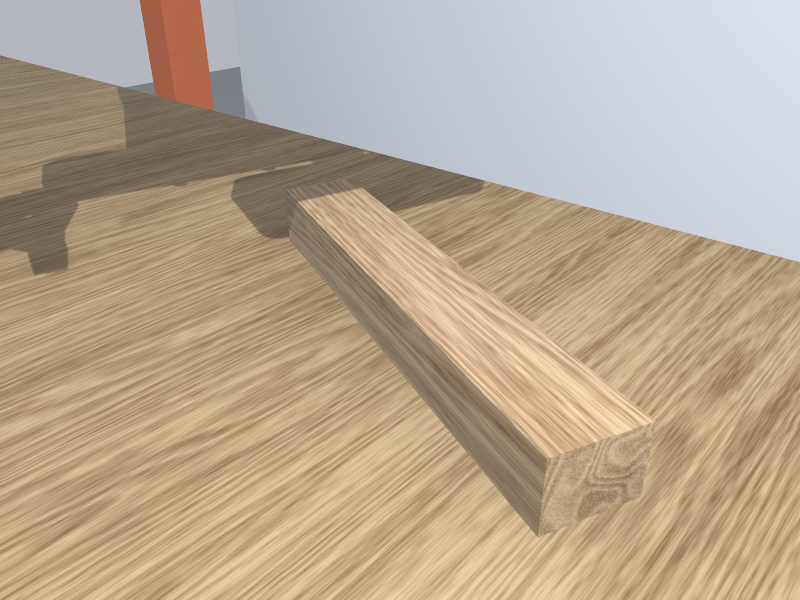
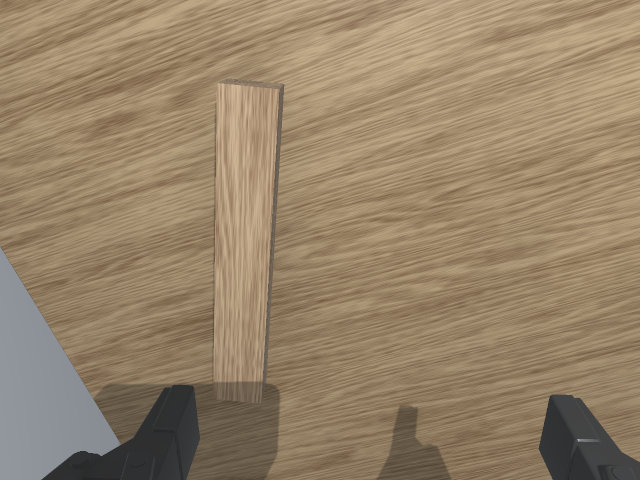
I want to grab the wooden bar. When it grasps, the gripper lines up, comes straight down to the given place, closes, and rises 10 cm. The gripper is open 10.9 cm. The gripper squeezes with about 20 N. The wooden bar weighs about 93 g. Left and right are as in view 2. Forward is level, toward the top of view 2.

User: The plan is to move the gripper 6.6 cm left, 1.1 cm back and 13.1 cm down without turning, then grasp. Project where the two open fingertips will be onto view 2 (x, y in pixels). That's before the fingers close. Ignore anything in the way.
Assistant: (142, 265) and (335, 268)

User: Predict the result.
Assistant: The fingers miss it, and close on air.
